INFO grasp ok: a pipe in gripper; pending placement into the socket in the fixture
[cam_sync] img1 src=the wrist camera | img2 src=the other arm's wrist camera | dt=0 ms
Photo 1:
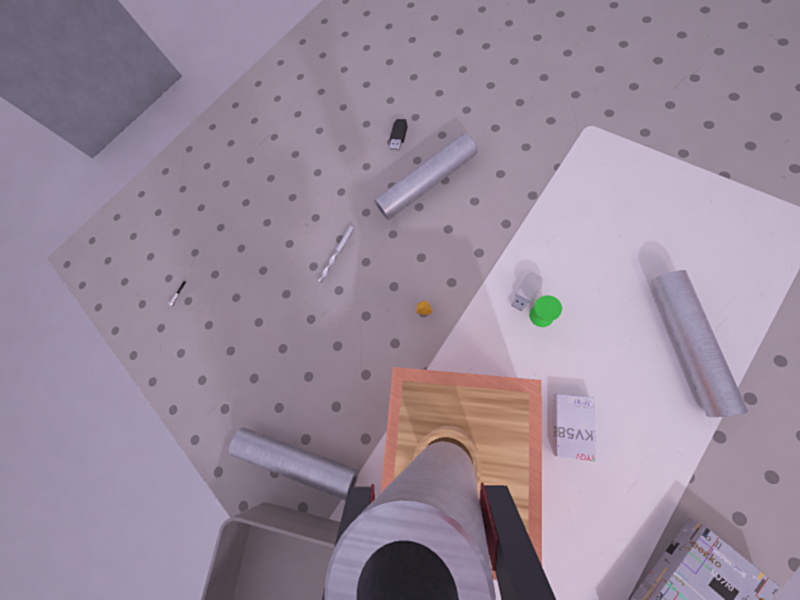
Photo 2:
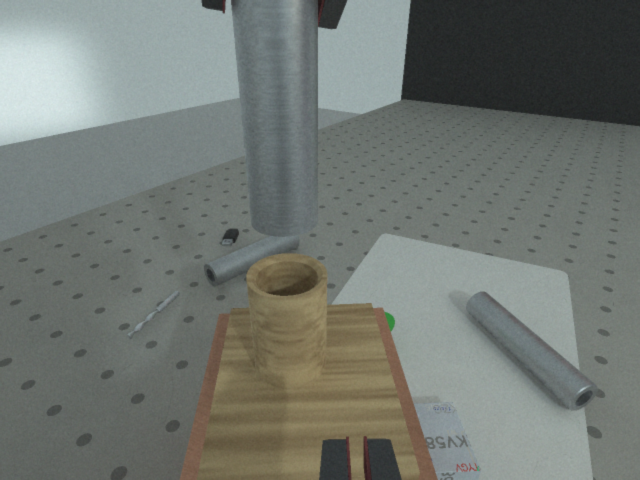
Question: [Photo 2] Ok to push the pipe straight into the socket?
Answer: Yes. It's lined up and straight, so guide it straight in.
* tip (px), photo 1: (444, 473)
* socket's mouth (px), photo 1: (446, 465)
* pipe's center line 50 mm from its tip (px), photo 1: (437, 497)
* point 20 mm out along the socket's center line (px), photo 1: (444, 471)
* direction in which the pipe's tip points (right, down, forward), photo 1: [0.17, 0.28, 0.94]
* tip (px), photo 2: (284, 220)
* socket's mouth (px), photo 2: (287, 274)
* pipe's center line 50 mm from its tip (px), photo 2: (279, 92)
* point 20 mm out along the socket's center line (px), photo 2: (285, 234)
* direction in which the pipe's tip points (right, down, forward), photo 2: [0.00, 0.87, 0.49]
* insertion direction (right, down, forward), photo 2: [0.00, 0.87, 0.49]
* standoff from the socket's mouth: 26.3 mm
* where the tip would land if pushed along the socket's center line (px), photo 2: (287, 274)
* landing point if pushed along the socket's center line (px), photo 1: (446, 465)
